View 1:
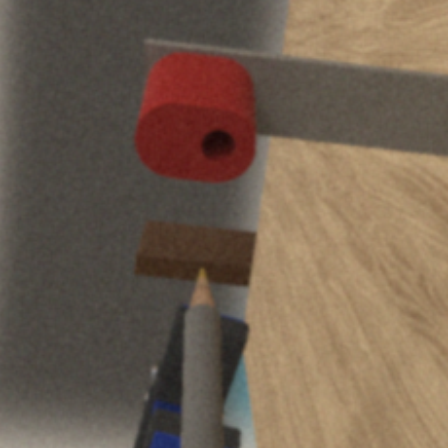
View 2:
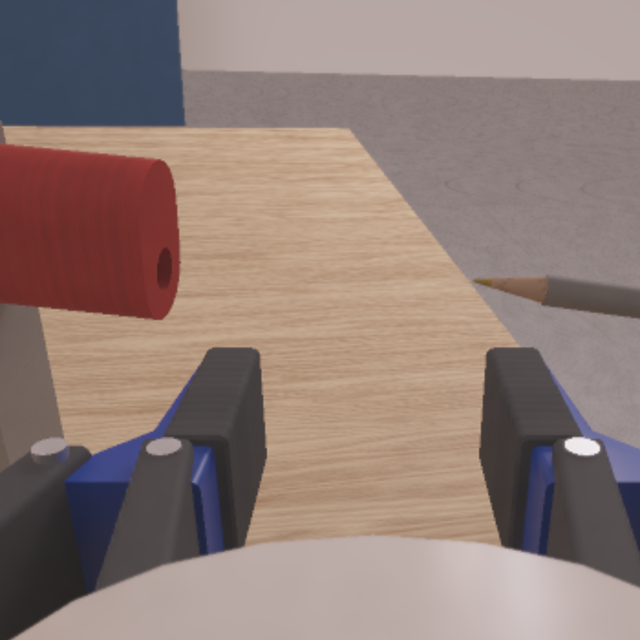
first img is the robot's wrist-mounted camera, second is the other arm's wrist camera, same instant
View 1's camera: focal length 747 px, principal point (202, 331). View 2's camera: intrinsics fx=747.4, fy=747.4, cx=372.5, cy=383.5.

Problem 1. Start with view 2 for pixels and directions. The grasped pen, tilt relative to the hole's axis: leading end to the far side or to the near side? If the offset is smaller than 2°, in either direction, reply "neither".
neither
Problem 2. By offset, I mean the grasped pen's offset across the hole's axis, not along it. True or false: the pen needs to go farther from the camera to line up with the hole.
False
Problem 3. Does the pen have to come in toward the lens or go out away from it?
in
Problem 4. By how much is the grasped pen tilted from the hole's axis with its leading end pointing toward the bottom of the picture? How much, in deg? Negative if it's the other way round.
-2
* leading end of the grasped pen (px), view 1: (202, 269)
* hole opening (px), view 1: (218, 145)
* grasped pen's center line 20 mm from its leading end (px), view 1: (202, 327)
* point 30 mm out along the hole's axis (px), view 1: (216, 196)
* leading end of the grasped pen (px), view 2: (473, 280)
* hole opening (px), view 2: (164, 269)
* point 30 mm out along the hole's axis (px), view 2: (290, 282)
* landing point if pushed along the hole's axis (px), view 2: (171, 249)
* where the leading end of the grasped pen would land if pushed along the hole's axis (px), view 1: (211, 128)
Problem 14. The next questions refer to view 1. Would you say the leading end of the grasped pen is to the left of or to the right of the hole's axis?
left
